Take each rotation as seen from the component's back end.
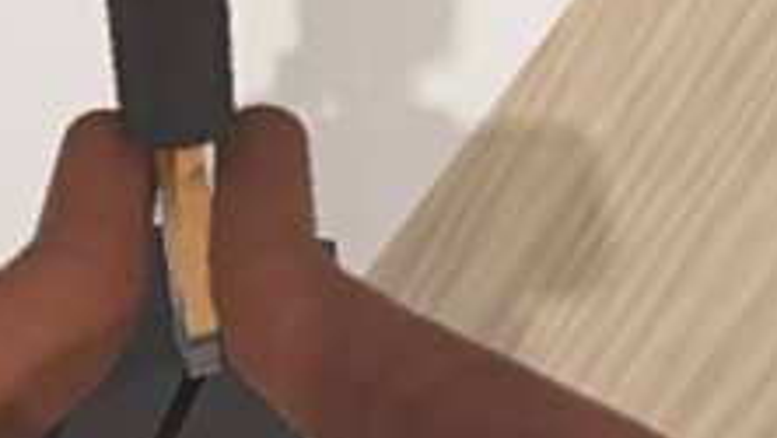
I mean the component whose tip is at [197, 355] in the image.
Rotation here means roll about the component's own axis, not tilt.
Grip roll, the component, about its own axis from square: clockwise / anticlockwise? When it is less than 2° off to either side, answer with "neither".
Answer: anticlockwise
